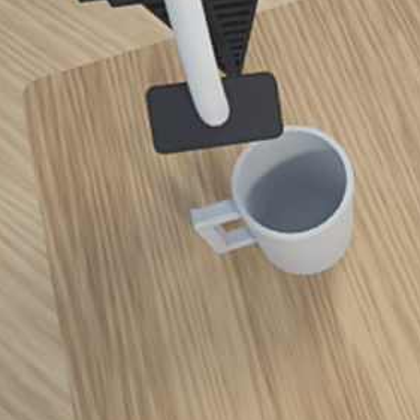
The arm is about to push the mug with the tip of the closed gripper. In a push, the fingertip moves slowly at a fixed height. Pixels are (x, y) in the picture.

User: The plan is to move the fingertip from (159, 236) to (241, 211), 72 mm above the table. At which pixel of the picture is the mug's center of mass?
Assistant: (290, 211)

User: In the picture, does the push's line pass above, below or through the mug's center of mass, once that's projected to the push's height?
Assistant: Through it

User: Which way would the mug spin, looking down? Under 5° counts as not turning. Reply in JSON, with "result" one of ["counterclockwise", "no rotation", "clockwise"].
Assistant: {"result": "no rotation"}
